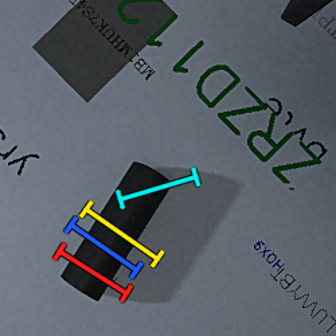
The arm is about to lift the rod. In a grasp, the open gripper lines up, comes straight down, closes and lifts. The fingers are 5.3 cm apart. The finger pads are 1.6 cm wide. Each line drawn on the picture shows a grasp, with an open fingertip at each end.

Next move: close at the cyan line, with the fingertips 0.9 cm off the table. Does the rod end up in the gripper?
No.
